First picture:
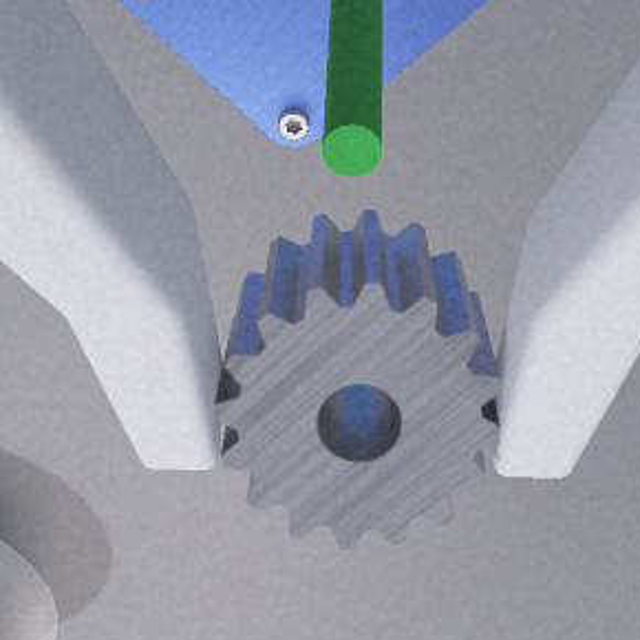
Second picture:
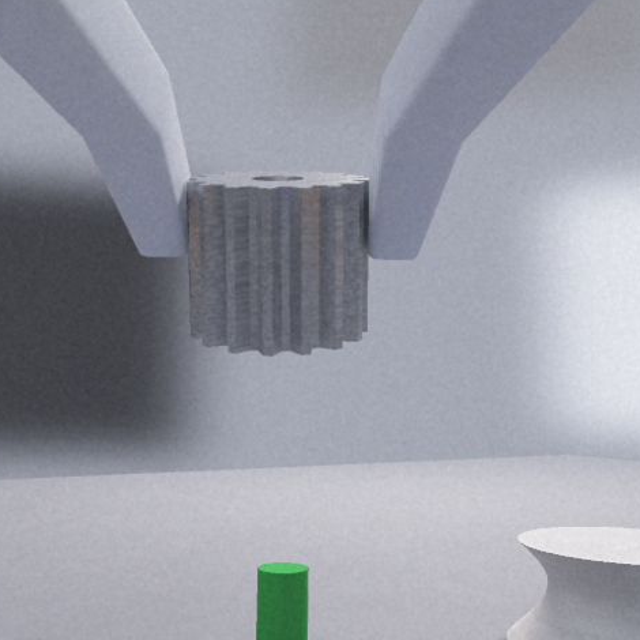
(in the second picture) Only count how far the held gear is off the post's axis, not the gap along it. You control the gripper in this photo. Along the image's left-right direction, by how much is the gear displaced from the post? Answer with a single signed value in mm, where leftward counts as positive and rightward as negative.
+1 mm
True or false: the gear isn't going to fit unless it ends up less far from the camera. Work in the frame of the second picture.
False
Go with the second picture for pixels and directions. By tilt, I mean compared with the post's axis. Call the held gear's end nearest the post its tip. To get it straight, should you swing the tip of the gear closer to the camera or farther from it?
closer
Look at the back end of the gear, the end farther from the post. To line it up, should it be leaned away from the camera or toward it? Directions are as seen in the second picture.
Away
